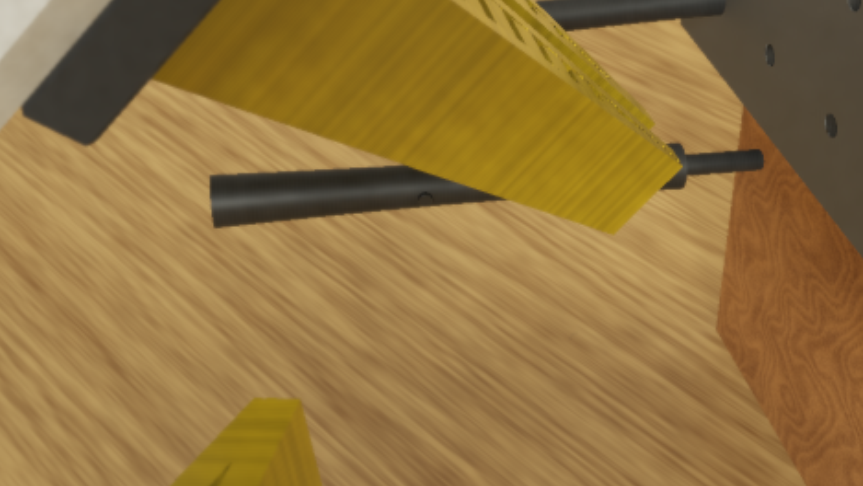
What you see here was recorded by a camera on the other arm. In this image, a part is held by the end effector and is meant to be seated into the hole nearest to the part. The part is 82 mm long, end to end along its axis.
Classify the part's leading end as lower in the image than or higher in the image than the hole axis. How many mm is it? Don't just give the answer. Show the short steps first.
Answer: Tip at (760, 159), hole at (830, 125)
Gap along the axis ≈ 12.4 mm
Pushed straight in, it lands at (827, 147)
Its miss has a component of 20.9 px down in the image
Scale that way ≈ 6.03 px/mm
Offset = 20.9 / 6.03 = 3.5 mm
Final answer: Lower, 3.5 mm

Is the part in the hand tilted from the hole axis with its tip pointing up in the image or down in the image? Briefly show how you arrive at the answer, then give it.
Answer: Tip at (760, 159)
50 mm back along its center line: (449, 183)
If it were straight, that would be at (453, 214)
The difference has a component of 31.1 px up in the image
At about 6.78 px/mm, that's 31.1 / 6.78 = 4.6 mm
Its rear end leans asin(4.6 / 50) = 5° that way, so its tip points down in the image
Final answer: Down

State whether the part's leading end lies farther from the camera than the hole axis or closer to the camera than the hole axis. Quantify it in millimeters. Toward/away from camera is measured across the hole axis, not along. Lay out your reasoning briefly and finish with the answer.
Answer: Tip at (760, 159), hole at (830, 125)
Gap along the axis ≈ 12.4 mm
Pushed straight in, it lands at (827, 147)
Its miss has a component of 7.5 px farther from the camera
Scale that way ≈ 2.81 px/mm
Offset = 7.5 / 2.81 = 2.7 mm
Final answer: Farther, 2.7 mm

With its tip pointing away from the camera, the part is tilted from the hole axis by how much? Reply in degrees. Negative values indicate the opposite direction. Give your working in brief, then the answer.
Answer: Tip at (760, 159)
50 mm back along its center line: (449, 183)
If it were straight, that would be at (453, 214)
The difference has a component of 0.5 px farther from the camera
At about 0.92 px/mm, that's 0.5 / 0.92 = 0.5 mm
Its rear end leans asin(0.5 / 50) = 1° that way, so its tip points closer to the camera
Final answer: -1

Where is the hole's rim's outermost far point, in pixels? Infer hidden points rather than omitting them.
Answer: (825, 126)
